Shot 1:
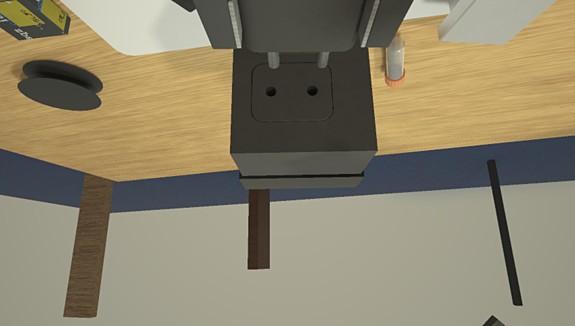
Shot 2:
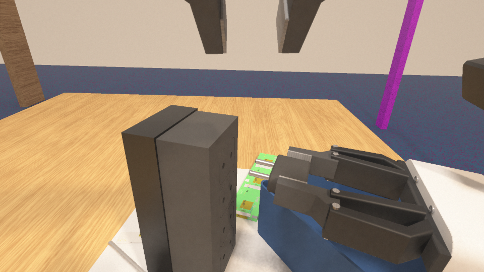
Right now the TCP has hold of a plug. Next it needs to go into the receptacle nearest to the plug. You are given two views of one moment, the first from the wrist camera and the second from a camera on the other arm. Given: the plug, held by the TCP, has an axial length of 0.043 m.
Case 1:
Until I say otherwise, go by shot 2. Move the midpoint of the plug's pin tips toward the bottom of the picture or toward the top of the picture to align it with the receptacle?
up
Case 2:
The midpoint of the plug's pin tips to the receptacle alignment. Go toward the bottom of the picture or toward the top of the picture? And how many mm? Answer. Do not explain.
1 mm up
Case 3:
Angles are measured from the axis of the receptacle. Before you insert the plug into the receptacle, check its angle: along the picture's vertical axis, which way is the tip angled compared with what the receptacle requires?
Up
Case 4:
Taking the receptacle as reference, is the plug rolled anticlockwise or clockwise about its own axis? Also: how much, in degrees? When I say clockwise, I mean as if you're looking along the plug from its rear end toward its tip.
0°
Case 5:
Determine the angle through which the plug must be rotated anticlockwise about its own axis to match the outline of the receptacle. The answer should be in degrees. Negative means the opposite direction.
0
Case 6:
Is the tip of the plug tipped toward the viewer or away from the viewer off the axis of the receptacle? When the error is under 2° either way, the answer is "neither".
neither
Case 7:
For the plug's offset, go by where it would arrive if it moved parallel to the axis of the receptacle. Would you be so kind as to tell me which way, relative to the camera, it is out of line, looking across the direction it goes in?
Toward the camera
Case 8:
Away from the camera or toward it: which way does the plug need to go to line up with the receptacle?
away
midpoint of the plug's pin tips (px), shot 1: [297, 64]
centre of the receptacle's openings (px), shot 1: [291, 91]
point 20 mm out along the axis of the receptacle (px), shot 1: [291, 67]
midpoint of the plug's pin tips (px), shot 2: [252, 166]
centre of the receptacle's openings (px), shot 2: [227, 160]
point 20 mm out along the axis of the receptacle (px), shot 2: [250, 164]
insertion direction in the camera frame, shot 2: [-0.96, -0.15, 0.25]
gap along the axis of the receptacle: 22 mm
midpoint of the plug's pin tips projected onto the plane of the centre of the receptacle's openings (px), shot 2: [226, 161]
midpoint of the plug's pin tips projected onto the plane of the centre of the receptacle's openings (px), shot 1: [297, 90]
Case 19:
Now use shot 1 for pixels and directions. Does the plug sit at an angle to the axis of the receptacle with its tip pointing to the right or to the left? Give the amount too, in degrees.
1° left
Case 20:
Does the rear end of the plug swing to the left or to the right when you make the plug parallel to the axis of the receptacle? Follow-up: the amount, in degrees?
1° left
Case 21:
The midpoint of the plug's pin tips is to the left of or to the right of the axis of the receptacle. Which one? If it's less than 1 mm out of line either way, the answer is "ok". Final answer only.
right
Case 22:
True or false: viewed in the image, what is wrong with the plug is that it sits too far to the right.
True
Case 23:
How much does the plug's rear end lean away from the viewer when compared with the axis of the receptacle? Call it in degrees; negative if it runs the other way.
+4
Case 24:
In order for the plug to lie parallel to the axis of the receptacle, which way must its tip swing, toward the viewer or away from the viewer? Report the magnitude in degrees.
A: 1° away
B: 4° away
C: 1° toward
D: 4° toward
B
